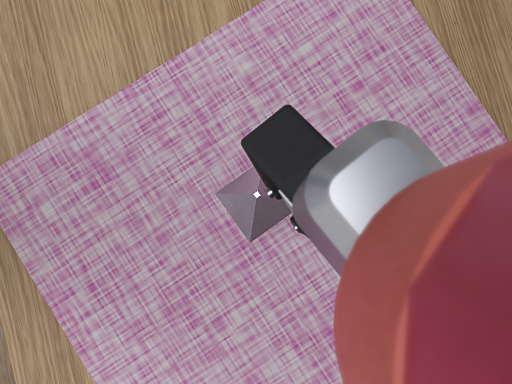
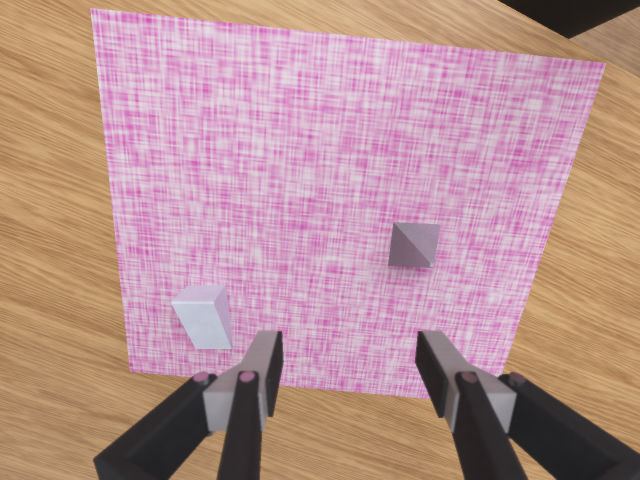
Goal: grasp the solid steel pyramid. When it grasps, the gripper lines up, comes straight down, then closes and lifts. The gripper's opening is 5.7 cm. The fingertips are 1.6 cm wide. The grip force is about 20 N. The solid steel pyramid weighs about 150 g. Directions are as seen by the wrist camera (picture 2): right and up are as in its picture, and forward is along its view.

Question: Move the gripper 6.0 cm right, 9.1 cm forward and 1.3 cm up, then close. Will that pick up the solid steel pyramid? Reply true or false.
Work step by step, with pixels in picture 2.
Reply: Open fingertips: (379, 285) and (456, 284)
Their height above the table: 2.2 cm
Way in: clear.
Between the pads: nothing. They close 0.6 cm to the side of it.
Answer: false

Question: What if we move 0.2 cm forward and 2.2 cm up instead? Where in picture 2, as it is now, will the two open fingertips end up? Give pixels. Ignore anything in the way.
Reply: (283, 295) and (414, 295)

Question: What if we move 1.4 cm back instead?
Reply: (278, 359) and (427, 359)
